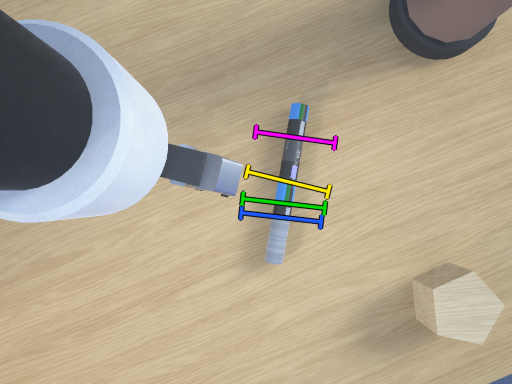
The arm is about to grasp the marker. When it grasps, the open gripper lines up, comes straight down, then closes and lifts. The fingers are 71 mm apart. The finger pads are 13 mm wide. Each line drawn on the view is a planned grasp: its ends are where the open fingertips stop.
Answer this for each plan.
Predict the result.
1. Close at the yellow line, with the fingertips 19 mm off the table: The fingers miss it, and close on air.
